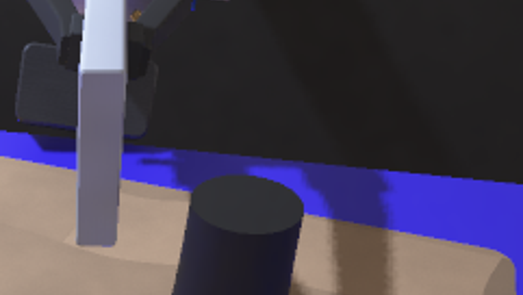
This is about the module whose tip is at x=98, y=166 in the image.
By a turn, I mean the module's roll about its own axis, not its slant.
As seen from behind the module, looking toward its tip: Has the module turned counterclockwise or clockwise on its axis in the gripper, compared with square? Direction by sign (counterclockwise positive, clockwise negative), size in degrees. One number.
-8
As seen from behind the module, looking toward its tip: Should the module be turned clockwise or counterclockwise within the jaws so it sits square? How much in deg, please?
Counterclockwise, 8°
